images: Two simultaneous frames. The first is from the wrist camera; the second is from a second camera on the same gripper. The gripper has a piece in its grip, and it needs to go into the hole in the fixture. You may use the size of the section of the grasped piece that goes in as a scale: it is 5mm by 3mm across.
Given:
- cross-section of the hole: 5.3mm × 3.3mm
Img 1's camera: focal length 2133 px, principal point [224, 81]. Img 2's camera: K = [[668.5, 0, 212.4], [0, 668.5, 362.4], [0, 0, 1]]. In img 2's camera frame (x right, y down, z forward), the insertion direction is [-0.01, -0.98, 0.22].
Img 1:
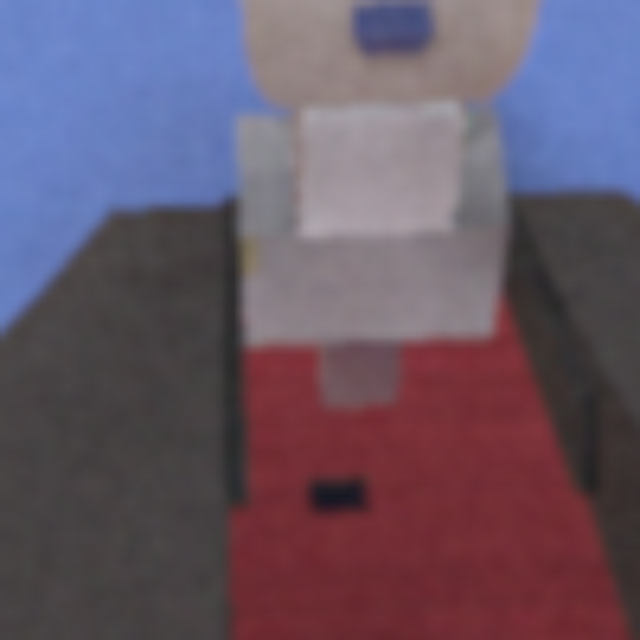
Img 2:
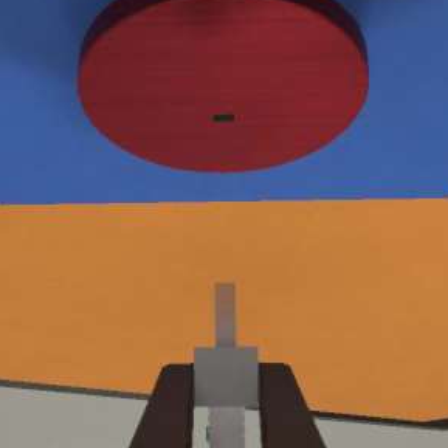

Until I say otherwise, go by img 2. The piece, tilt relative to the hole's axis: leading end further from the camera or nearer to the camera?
Nearer
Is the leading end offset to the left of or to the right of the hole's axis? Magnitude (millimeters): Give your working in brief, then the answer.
Leading end at [225, 283], hole at [223, 118]
Gap along the axis ≈ 44.2 mm
Pushed straight in, it lands at [223, 118]
Its miss has a component of 0.0 px to the right
Scale that way ≈ 3.95 px/mm
Offset = 0.0 / 3.95 = 0.0 mm
Final answer: 0.0 mm
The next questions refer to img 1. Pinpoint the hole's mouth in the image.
[338, 494]
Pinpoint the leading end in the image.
[358, 385]
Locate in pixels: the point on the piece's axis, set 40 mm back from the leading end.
[377, 64]
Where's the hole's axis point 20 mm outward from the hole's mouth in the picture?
[346, 452]
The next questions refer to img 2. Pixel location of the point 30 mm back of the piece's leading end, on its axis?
[226, 409]
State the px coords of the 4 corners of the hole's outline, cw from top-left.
[212, 114], [233, 114], [233, 121], [213, 122]
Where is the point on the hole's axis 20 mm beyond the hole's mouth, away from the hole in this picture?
[224, 190]
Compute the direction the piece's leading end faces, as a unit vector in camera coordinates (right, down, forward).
[-0.01, -1.00, 0.01]
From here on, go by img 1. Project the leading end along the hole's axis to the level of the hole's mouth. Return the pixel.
[338, 494]
